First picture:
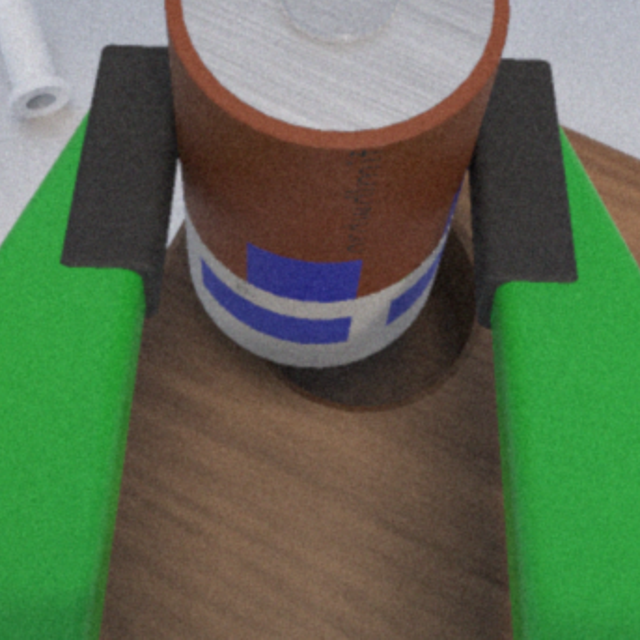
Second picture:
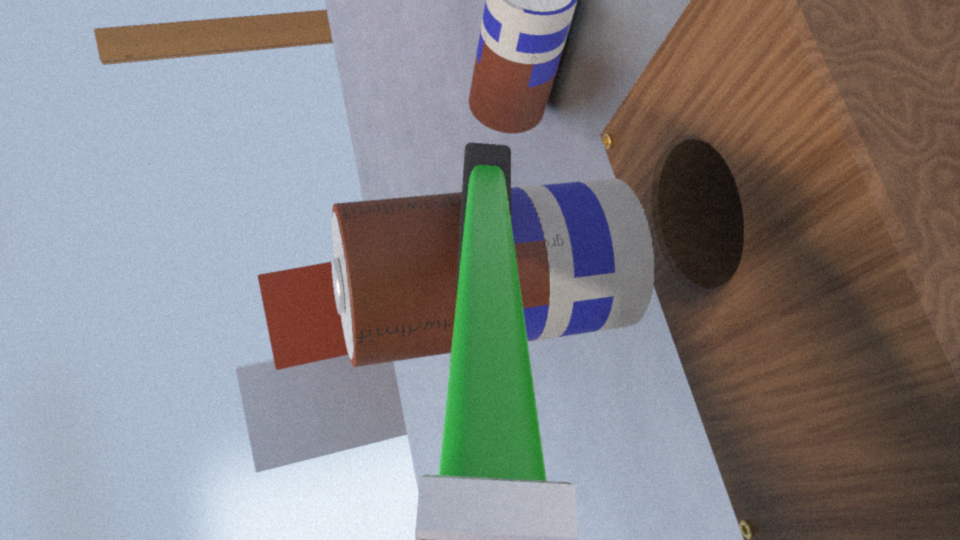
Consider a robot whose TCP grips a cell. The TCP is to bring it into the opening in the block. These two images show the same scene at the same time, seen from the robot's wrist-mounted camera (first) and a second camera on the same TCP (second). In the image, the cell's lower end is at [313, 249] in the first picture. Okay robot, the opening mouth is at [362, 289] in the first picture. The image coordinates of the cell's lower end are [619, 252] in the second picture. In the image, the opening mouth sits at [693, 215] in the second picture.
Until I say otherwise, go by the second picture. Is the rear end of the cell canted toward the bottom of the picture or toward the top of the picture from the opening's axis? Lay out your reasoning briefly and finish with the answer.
Tip at [619, 252]
50 mm back along its center line: [396, 279]
If it were straight, that would be at [399, 295]
The difference has a component of 17.0 px toward the top of the picture
At about 4.91 px/mm, that's 17.0 / 4.91 = 3.5 mm
Its rear end leans asin(3.5 / 50) = 4° that way, so its tip points toward the bottom of the picture
So: up
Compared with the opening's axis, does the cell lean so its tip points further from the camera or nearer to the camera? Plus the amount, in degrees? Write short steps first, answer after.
If it were straight, the cell would be seen about 63° from end-on
It's seen about 65° from end-on
Its rear end leans 65 - 63 = 2° further from the camera, so its tip points nearer to the camera
So: nearer, 2 degrees
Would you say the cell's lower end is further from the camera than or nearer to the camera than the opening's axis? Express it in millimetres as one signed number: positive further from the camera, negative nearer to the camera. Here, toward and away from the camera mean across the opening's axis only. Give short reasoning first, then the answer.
The second picture: tip at [619, 252], opening at [693, 215]
The first picture: tip at [313, 249], opening at [362, 289]
Let g be the gap along the axis, d the offset away from the second picture's camera, and s the offset downward in the second picture
s ≈ 5.0 mm
In the second picture it looks 17.0 mm out along the axis: 0.85 g + 0.53 d - 0.01 s = 17.0
In the first picture it looks -7.3 mm across the axis (right is positive): -0.8 d - 0.6 s = -7.3
Solving: g = 16.7 mm, d = 5.4 mm
So: 5.4
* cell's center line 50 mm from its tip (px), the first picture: [332, 53]
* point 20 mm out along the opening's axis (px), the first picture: [368, 242]
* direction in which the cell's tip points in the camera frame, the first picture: [-0.06, 0.47, 0.88]
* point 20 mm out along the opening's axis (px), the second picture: [612, 230]
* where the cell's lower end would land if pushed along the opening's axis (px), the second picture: [684, 239]
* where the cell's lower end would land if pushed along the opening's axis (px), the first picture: [312, 288]
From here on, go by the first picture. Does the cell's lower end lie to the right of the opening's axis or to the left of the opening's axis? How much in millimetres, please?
left, 7.3 mm
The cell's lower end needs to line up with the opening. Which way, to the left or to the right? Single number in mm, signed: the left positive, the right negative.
-7.3
